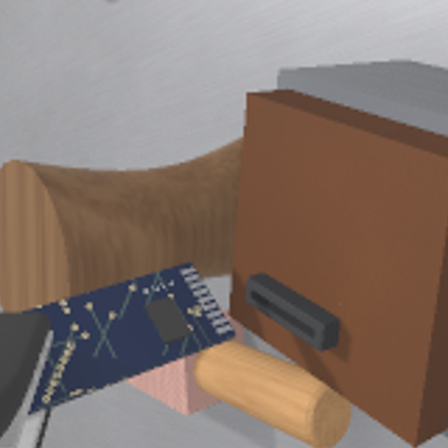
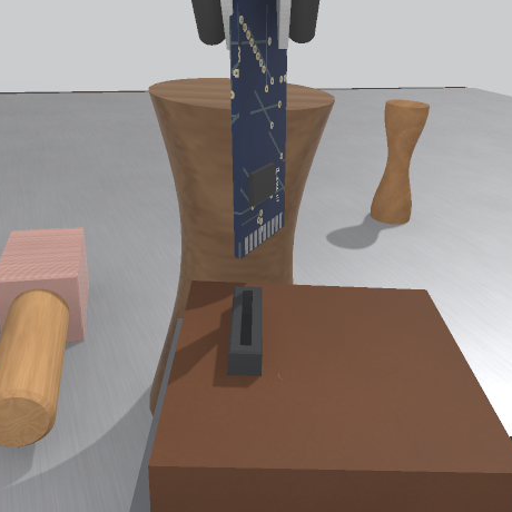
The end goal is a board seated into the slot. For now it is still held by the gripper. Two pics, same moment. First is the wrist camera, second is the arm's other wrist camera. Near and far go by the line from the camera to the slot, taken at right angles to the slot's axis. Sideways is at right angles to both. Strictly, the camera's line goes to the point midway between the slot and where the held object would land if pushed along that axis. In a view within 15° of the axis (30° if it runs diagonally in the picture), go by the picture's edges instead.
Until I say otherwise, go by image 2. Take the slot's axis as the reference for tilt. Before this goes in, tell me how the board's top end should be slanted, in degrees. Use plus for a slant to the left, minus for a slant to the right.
-3°
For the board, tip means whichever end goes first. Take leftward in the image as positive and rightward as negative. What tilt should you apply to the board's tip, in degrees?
3°
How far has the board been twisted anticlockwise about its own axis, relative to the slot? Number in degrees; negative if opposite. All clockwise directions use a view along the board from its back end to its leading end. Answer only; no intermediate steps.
-27
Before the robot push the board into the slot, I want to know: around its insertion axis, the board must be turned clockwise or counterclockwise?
Counterclockwise
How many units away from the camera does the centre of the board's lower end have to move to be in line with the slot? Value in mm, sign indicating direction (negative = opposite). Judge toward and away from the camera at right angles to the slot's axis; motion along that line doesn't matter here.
-9.5
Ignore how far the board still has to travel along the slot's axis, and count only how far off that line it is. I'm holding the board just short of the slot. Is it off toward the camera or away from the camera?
It's off away from the camera.
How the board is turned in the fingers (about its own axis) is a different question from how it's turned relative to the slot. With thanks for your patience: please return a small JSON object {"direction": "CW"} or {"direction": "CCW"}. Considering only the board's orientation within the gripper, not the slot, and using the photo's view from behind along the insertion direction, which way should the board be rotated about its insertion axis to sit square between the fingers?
{"direction": "CCW"}
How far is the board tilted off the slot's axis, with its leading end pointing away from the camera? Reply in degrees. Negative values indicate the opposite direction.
-2
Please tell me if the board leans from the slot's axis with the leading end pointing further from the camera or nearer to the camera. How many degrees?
2° nearer
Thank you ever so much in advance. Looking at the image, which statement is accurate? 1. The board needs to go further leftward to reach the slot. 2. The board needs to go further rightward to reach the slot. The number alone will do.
1
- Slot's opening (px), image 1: [281, 312]
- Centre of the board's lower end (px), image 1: [212, 298]
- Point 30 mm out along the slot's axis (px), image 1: [171, 351]
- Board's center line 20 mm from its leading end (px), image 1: [134, 324]
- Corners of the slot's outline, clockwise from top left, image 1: [251, 289], [315, 330], [314, 339], [250, 297]
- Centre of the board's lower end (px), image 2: [261, 241]
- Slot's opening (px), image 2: [246, 315]
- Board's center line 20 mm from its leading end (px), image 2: [261, 147]
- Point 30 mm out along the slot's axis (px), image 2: [253, 174]
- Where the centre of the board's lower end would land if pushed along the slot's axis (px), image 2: [258, 292]
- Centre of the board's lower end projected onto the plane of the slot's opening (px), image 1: [254, 285]
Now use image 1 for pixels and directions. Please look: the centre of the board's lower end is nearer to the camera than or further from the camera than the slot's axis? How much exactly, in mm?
6.2 mm further
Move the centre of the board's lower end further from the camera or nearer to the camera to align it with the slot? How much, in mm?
6.2 mm nearer
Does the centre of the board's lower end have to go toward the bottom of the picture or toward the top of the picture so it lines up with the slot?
Down
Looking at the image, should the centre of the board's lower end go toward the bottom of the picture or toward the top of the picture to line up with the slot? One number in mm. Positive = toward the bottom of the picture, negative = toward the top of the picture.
+7.5
